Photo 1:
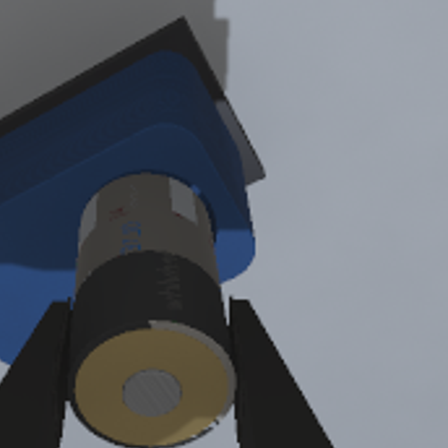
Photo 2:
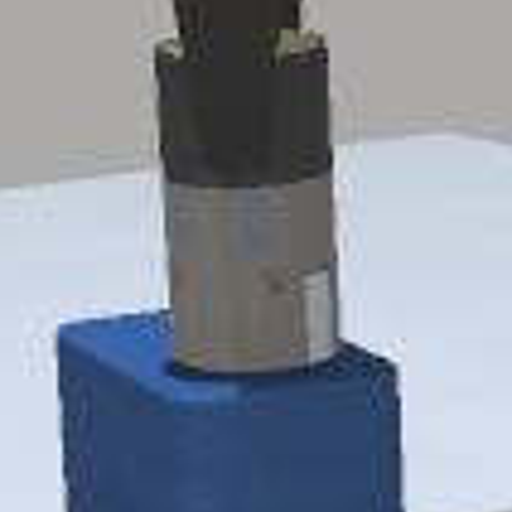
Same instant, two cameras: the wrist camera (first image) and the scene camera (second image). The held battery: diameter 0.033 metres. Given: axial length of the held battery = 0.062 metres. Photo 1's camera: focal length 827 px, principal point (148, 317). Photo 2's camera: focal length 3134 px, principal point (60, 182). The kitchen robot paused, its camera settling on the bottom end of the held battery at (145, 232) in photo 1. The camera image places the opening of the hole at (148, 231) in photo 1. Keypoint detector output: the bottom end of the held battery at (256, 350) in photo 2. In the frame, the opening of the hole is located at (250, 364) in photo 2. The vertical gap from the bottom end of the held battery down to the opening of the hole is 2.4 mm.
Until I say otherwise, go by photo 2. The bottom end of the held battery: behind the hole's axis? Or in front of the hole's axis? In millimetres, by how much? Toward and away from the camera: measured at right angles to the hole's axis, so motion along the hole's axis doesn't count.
0.7 mm behind
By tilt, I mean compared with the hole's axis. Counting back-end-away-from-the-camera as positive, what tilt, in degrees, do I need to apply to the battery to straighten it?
2 degrees
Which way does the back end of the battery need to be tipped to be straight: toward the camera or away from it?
The back end needs to be tipped away from the camera.
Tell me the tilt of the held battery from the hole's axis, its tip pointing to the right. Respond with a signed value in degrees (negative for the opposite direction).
0
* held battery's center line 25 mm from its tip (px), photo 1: (147, 287)
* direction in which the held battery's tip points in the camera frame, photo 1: [-0.02, -0.59, 0.81]
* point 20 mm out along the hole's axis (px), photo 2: (245, 263)
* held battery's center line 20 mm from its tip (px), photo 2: (251, 251)
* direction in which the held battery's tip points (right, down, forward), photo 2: [0.07, 0.98, 0.20]
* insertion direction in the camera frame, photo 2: [0.06, 0.99, 0.16]
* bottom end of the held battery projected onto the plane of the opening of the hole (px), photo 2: (257, 363)
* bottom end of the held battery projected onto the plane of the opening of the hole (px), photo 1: (145, 227)
